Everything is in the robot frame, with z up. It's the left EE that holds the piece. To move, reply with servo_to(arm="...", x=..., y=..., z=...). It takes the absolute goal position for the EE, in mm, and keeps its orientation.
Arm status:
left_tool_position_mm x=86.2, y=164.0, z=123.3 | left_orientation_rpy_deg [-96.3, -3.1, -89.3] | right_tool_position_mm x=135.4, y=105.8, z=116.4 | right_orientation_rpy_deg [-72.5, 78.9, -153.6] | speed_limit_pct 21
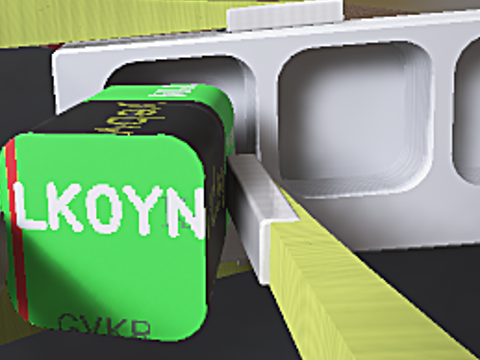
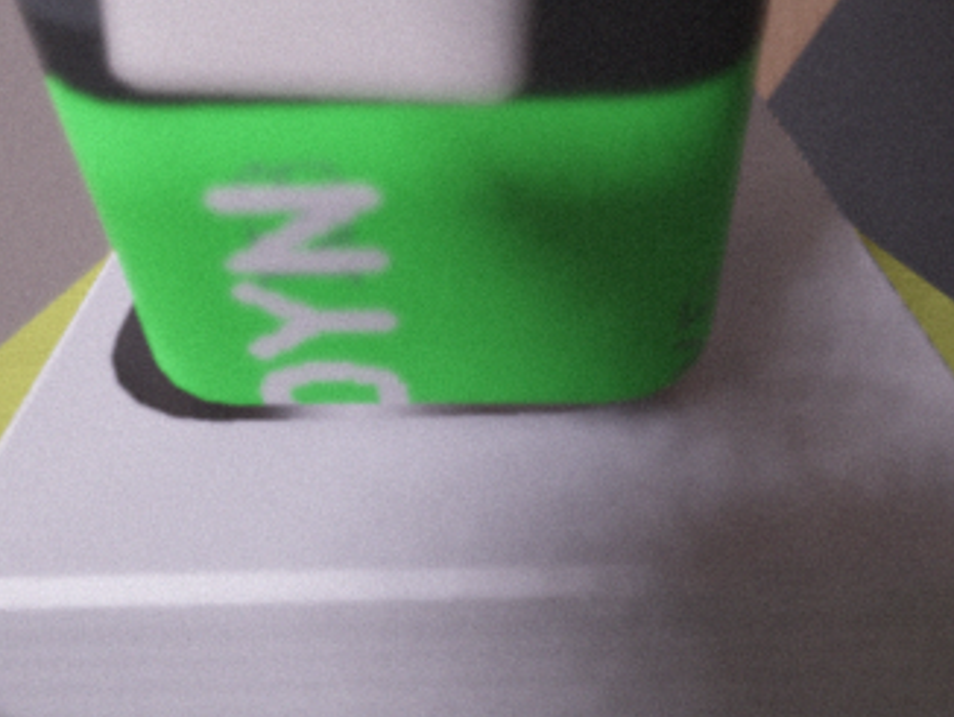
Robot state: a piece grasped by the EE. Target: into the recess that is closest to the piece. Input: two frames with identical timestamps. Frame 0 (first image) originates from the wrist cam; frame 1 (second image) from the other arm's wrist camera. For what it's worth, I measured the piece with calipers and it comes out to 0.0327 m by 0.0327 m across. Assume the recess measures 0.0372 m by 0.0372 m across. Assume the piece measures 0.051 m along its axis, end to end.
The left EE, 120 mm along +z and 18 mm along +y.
servo_to(arm="left", x=86.2, y=182.0, z=243.3)
